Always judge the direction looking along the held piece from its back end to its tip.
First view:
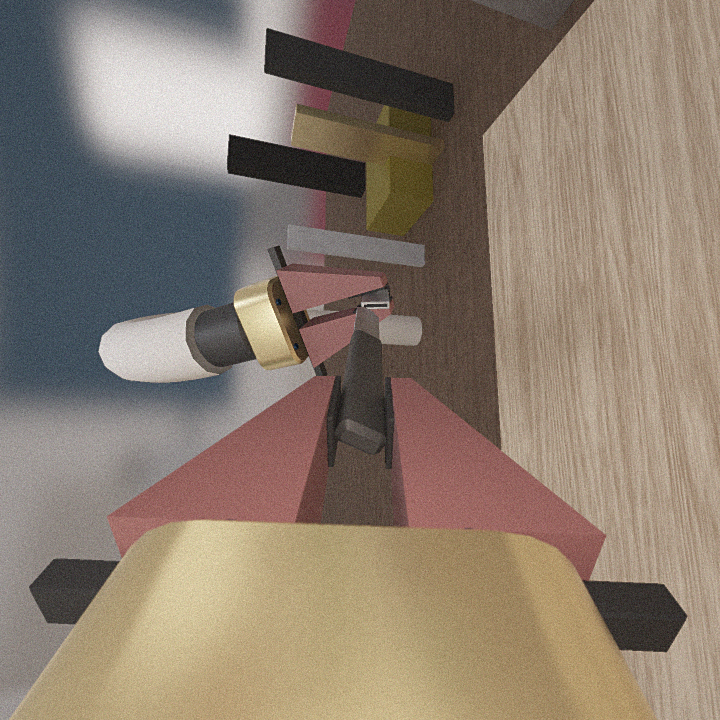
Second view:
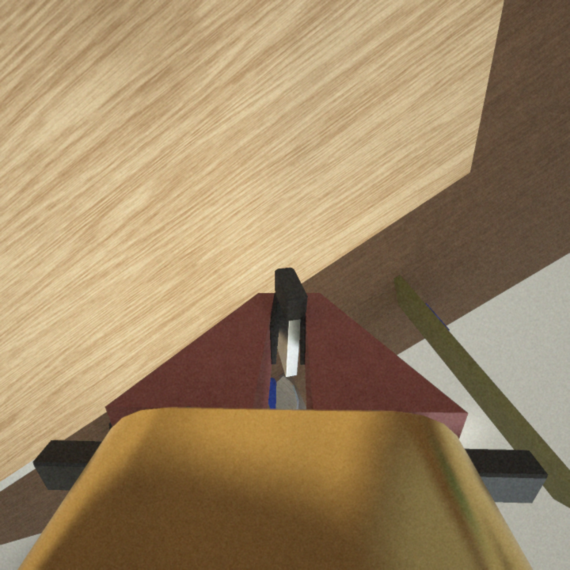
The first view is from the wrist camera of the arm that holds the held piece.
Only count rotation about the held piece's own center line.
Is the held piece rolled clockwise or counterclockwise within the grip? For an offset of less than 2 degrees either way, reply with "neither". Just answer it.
Clockwise
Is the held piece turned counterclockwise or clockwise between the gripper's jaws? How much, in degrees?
26 degrees clockwise
